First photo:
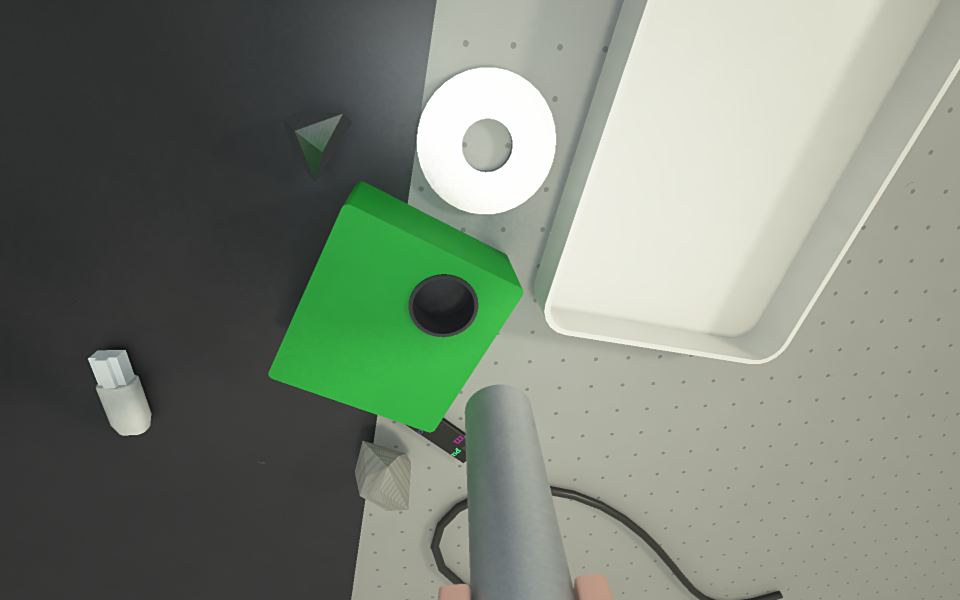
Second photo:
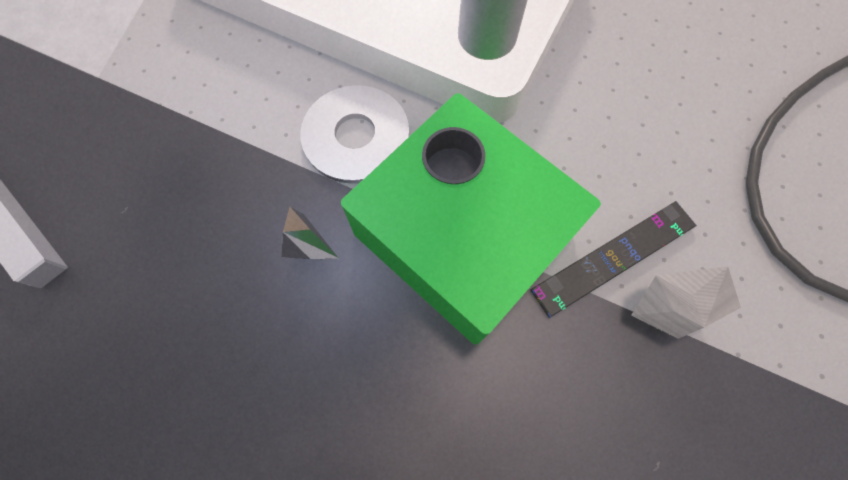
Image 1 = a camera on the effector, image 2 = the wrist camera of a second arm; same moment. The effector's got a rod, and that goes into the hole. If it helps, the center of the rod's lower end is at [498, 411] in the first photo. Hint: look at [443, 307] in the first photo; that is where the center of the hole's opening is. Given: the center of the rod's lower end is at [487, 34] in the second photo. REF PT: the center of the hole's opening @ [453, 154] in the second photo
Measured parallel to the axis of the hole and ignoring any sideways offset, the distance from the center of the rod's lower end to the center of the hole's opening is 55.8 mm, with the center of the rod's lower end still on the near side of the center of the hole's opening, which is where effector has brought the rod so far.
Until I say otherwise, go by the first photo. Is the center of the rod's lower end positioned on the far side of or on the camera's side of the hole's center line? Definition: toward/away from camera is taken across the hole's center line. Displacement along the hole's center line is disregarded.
far side
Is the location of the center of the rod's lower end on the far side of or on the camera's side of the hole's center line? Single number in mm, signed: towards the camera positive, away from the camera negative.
-6
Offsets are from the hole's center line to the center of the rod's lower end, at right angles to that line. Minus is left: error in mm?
12 mm
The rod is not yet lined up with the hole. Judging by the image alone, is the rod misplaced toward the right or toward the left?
Toward the right
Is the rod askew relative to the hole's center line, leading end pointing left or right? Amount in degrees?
right, 3.4 deg
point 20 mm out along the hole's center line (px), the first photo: [446, 334]
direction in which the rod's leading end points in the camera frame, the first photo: [-0.05, -0.46, 0.89]
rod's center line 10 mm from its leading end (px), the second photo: [491, 11]
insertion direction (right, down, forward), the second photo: [0.00, 0.32, 0.95]
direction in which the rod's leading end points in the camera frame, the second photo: [0.01, 0.27, 0.96]
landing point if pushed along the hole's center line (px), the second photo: [470, 130]
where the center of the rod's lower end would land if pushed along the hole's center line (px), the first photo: [477, 316]
